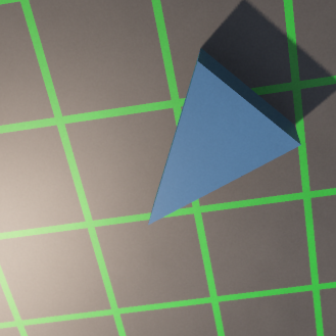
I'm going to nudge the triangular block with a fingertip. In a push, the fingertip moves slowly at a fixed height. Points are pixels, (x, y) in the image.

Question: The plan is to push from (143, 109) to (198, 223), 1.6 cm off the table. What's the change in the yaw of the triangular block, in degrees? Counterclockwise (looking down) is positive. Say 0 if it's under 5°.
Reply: 31
